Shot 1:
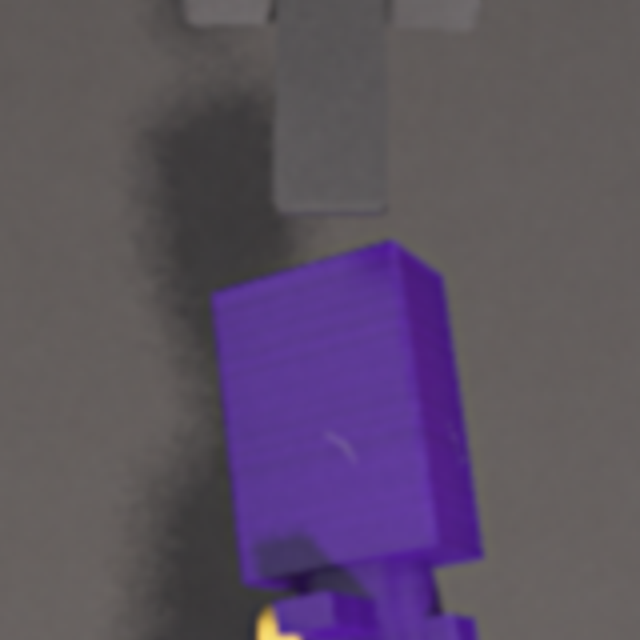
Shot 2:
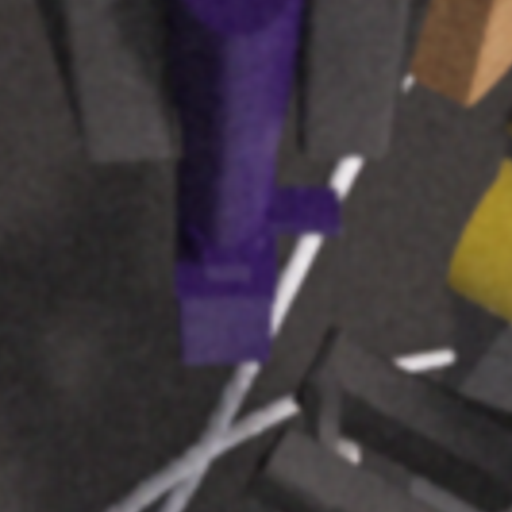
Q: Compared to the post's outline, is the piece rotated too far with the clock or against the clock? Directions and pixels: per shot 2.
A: against

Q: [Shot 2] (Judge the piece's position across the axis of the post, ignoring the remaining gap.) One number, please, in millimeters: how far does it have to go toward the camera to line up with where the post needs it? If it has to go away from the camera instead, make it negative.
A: +5.9 mm

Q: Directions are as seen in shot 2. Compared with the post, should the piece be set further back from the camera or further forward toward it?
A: Further forward

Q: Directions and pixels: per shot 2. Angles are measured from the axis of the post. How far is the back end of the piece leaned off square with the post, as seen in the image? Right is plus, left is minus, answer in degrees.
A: 3°

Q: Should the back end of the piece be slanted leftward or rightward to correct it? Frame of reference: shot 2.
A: It should be slanted leftward.

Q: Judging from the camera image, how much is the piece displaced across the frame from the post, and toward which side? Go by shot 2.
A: 11.6 mm toward the left

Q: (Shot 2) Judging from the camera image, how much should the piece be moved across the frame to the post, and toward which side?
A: 11.6 mm toward the right

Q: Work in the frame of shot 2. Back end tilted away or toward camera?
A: toward

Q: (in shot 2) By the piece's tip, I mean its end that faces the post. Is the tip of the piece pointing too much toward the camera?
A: No

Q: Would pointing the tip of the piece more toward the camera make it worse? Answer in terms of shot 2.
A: No
